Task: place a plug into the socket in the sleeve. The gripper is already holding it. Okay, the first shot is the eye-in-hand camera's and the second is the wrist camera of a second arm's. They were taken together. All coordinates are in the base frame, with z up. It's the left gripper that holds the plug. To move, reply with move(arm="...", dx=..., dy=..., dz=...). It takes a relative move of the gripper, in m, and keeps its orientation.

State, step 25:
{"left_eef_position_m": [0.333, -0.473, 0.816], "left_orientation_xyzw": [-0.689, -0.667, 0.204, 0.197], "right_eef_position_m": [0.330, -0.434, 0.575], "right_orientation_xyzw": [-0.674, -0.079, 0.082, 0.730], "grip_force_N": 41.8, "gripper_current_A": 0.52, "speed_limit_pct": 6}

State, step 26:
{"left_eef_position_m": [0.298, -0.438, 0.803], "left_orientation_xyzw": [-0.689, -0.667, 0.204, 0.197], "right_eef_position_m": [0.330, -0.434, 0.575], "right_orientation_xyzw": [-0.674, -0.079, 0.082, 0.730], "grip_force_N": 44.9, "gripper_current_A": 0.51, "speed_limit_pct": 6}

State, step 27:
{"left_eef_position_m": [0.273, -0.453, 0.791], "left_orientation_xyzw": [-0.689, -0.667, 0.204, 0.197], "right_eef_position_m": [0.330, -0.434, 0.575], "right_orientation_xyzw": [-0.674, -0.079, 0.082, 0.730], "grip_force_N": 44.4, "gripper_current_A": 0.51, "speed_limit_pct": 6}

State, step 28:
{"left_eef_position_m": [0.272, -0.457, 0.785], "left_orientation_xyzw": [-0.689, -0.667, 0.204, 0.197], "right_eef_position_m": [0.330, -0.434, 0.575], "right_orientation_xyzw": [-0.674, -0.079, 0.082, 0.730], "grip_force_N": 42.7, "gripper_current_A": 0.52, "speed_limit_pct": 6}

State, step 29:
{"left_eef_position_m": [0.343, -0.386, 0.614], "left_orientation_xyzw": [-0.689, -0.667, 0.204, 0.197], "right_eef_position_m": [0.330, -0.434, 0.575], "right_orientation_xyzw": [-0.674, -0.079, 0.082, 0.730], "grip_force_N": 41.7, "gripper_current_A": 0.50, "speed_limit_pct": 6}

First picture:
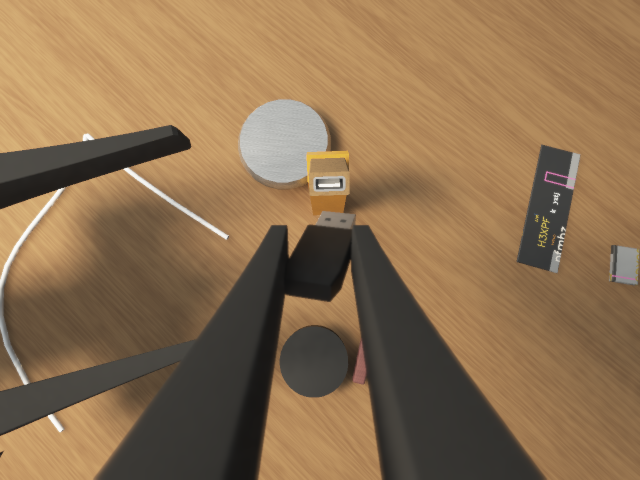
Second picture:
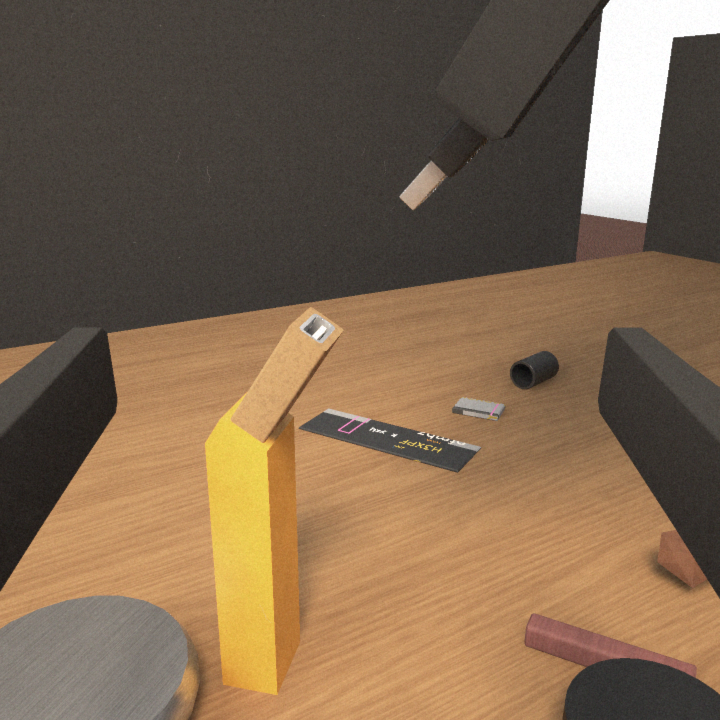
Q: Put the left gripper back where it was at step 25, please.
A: move(arm="left", dx=-0.010, dy=-0.087, dz=0.202)

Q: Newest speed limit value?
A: 6%

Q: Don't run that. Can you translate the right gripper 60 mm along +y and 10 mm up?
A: move(arm="right", dx=0.000, dy=0.060, dz=0.010)
